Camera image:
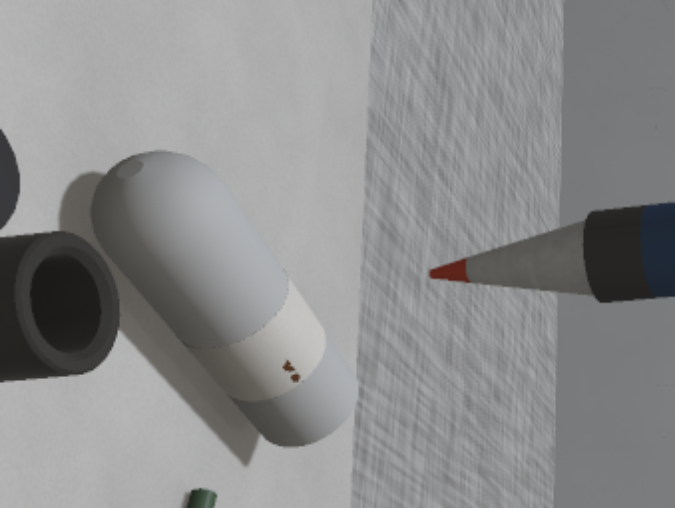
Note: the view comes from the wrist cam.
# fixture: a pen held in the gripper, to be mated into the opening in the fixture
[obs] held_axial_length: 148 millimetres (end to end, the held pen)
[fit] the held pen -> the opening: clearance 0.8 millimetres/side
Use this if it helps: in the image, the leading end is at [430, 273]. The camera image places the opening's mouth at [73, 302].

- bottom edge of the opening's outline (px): [81, 352]
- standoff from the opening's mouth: 43 mm
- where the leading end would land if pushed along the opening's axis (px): [72, 309]
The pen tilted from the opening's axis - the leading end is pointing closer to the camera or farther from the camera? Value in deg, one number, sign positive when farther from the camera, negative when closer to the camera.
6
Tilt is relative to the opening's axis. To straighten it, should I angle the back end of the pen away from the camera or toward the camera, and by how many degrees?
Away from the camera, 6 degrees
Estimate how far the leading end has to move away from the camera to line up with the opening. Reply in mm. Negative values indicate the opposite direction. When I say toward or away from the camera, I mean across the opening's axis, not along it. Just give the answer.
0
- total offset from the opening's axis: 1 mm
